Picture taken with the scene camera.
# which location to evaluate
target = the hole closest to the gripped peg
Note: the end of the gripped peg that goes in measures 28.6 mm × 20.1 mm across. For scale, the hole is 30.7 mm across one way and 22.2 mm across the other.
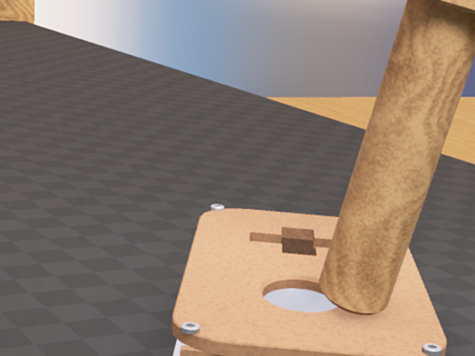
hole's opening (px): (301, 292)
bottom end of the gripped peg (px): (352, 294)
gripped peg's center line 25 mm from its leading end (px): (380, 211)
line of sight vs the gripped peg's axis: 68.6°
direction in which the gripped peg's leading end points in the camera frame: [-0.25, 0.87, 0.41]
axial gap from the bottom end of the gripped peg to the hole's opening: 3.4 mm
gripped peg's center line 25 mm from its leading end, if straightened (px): (363, 206)
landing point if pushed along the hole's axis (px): (351, 306)
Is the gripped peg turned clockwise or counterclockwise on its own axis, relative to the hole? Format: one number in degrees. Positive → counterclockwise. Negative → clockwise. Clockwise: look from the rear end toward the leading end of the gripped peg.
-3.0
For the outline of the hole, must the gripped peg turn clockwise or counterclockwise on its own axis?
counterclockwise
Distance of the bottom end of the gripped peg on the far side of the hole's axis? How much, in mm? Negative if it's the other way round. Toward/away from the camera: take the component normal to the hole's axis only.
-7.2
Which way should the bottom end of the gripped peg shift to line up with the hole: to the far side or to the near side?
far side
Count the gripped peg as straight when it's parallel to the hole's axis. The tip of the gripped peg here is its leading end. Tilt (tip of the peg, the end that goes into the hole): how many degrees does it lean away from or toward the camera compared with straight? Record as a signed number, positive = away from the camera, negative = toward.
4.3°
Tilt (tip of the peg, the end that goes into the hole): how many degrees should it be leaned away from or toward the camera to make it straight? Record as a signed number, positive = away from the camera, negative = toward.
-4.3°
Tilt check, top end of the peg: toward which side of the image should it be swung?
Left
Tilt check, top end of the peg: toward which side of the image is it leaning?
Right
